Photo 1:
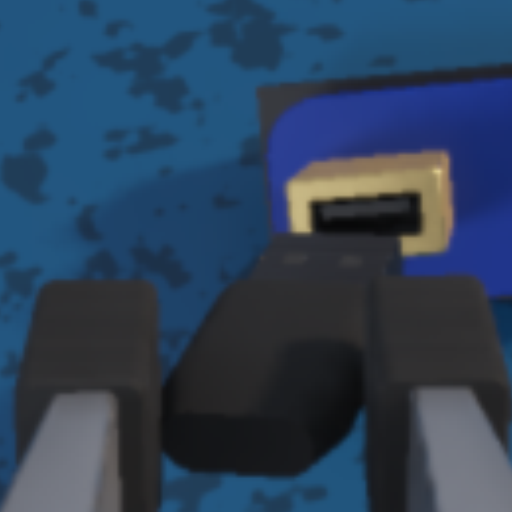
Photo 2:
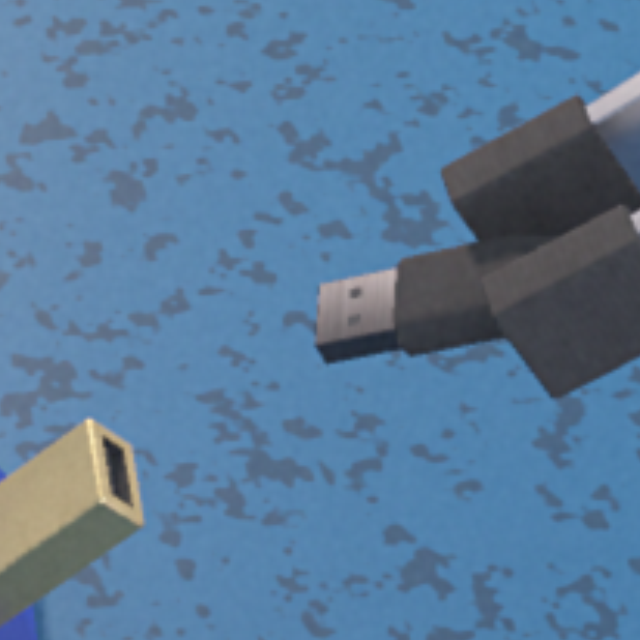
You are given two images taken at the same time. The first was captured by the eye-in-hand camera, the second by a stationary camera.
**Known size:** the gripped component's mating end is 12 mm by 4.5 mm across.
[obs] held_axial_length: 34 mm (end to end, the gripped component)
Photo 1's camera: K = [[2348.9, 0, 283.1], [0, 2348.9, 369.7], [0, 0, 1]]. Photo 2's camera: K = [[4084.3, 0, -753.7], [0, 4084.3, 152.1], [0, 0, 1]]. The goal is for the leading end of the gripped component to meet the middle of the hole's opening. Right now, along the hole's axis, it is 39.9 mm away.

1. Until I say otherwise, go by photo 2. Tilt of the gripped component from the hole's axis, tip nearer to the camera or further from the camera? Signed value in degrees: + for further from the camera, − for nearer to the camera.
-4
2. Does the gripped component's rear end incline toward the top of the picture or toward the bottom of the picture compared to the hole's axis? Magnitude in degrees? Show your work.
Tip at [322, 324]
20 mm back along its center line: [458, 296]
If it were straight, that would be at [430, 247]
The difference has a component of 56.2 px toward the bottom of the picture
At about 7.27 px/mm, that's 56.2 / 7.27 = 7.7 mm
Its rear end leans asin(7.7 / 20) = 23° that way, so its tip points toward the top of the picture
Answer: down, 23 deg
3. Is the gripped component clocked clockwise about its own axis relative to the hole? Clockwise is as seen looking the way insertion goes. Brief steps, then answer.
Across its tip, its midline runs from [319, 355] to [324, 293]
Matched to the hole, that would run from [320, 357] to [323, 292]
So it's rolled about 4° clockwise
Answer: yes
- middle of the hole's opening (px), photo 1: [365, 217]
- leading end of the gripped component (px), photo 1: [339, 254]
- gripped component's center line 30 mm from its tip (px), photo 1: [251, 418]
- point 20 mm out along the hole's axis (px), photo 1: [353, 235]
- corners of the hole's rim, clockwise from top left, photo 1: [307, 199], [420, 190], [424, 234], [311, 244]
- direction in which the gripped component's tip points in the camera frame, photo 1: [0.26, -0.49, 0.83]
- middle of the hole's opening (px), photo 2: [117, 471]
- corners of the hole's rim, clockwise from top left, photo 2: [101, 433], [124, 448], [133, 509], [110, 494]
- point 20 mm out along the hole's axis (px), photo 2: [218, 399]
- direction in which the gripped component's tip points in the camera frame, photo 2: [-0.82, 0.22, 0.52]
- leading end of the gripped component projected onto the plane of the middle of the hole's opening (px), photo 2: [116, 470]
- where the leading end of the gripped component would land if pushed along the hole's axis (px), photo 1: [366, 216]
